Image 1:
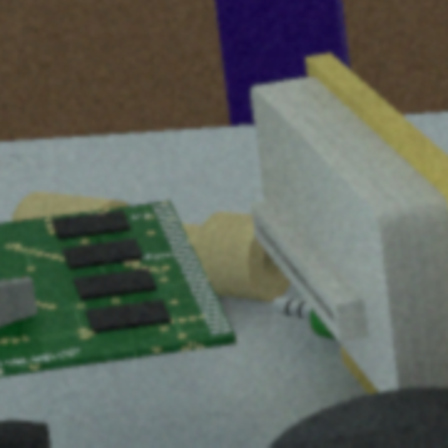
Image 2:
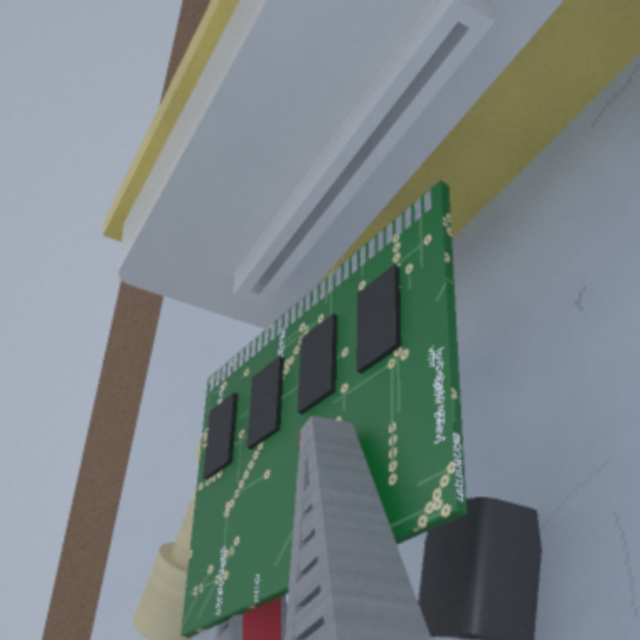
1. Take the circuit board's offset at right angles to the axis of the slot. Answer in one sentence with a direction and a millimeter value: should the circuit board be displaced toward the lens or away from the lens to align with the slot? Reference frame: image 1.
It should be displaced 11.4 mm toward the lens.
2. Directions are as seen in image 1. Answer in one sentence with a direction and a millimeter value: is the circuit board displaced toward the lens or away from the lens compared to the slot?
It is displaced 11.4 mm away from the lens.
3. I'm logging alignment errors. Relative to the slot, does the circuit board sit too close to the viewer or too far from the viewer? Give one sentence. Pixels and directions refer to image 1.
It sits too far from the viewer.
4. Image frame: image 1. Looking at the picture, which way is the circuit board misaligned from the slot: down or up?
Up
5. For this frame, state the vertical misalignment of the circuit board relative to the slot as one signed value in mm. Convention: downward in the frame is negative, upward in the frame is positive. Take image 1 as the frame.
+3.0 mm
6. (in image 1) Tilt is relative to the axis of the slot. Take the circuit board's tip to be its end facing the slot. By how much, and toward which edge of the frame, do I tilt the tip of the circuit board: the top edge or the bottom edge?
2.6° toward the top edge
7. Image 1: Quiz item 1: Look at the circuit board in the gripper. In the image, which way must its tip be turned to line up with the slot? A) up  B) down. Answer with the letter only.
A
